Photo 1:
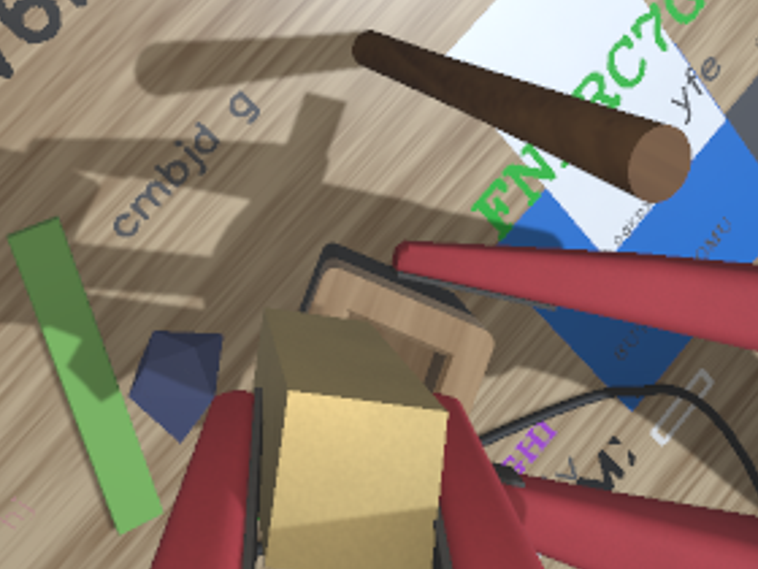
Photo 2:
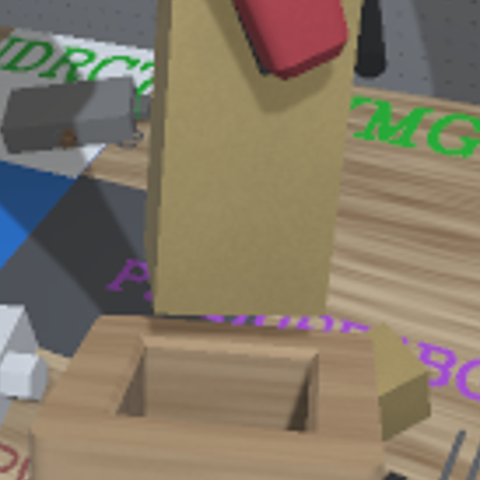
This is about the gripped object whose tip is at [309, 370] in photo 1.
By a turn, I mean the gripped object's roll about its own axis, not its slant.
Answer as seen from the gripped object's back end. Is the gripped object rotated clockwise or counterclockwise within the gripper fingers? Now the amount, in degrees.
Clockwise, 8°
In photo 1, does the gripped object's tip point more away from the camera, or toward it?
Away
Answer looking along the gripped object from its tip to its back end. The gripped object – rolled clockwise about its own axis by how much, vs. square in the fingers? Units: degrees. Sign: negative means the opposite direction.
-8
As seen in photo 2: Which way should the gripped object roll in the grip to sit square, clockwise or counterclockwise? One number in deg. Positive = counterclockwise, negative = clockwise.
8
